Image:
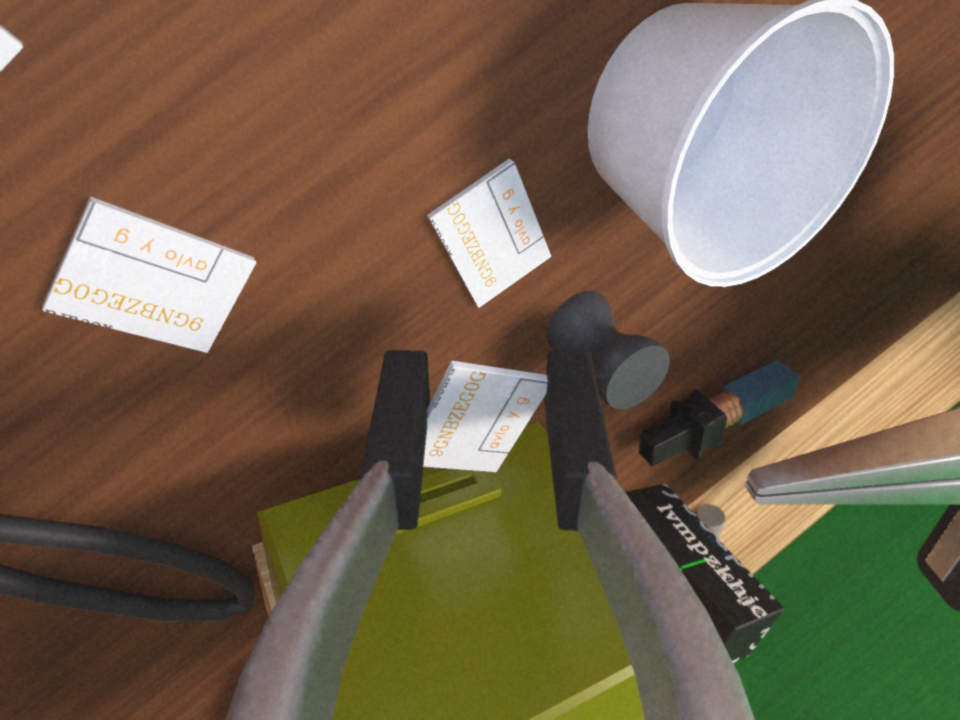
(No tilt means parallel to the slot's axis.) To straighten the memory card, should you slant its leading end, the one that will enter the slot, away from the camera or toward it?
toward
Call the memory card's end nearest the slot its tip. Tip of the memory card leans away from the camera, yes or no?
Yes
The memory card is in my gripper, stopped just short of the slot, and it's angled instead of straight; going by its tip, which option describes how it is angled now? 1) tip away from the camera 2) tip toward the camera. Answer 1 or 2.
1
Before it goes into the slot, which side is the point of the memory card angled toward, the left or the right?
It's angled toward the left.
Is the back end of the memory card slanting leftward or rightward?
It slants rightward.
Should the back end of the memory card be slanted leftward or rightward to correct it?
It should be slanted leftward.
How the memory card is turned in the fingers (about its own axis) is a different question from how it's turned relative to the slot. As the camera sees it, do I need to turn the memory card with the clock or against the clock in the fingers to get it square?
with
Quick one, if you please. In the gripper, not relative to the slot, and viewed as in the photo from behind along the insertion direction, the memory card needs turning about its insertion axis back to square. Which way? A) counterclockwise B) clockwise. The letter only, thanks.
B
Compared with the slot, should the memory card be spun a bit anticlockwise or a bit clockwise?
anticlockwise
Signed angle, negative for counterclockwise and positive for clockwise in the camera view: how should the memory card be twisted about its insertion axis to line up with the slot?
-13.6°
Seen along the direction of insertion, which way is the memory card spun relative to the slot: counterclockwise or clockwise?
It's spun clockwise.
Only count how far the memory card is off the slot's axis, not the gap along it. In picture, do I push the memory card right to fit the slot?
No
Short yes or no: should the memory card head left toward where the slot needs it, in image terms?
Yes
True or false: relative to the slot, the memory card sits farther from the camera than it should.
True
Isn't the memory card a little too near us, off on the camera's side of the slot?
No
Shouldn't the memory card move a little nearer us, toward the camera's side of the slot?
Yes
